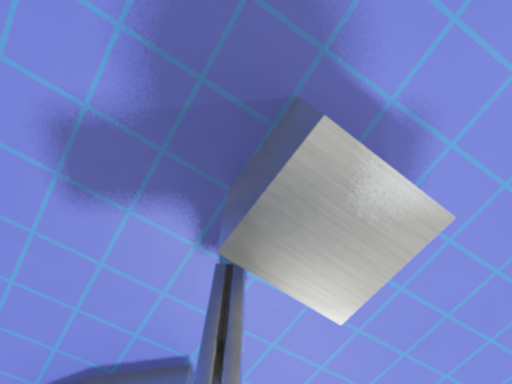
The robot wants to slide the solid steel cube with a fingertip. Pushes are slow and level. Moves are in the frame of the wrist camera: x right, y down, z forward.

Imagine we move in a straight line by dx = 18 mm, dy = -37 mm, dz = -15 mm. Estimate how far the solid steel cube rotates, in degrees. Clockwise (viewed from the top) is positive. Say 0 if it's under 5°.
21
